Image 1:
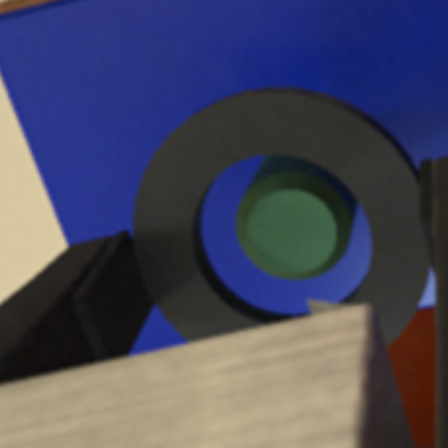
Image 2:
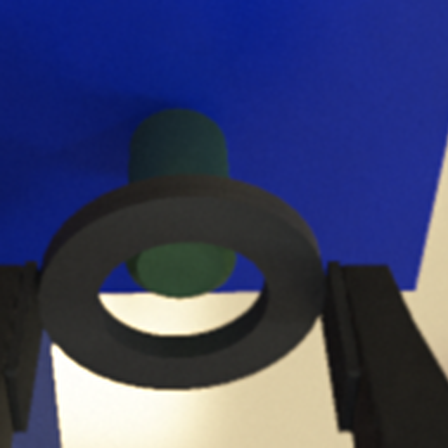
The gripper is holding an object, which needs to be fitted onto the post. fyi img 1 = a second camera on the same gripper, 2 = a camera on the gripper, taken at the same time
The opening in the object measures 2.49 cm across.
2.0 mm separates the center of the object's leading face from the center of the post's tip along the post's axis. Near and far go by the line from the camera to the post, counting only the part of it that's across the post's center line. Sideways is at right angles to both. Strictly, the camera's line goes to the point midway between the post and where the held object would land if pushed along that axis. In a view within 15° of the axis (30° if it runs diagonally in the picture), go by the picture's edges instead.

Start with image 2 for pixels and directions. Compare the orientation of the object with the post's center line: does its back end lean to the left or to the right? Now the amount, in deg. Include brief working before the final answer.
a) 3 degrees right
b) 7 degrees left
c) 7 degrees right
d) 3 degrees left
Leading end at (181,280)
10 mm back along its center line: (185,331)
If it were straight, that would be at (182,328)
The difference has a component of 3.5 px to the right
At about 7.1 px/mm, that's 3.5 / 7.1 = 0.5 mm
Its back end leans asin(0.5 / 10) = 3° that way, so its leading end points to the left
So: a
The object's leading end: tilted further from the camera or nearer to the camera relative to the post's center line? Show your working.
If it were straight, the object would be seen about 42° from end-on
It's seen about 47° from end-on
Its back end leans 47 - 42 = 5° further from the camera, so its leading end points nearer to the camera
So: nearer
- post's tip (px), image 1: (291,232)
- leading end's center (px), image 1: (288,232)
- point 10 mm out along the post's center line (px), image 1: (281,258)
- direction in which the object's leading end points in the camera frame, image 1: [0.09, -0.32, 0.94]
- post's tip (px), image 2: (180,267)
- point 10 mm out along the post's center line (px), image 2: (181,314)
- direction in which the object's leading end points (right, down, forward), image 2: [-0.07, -0.71, 0.70]
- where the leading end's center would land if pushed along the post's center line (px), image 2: (180,271)
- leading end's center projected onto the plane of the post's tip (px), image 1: (290,227)
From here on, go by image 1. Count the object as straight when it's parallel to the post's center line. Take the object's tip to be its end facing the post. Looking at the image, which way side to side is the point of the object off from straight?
Right
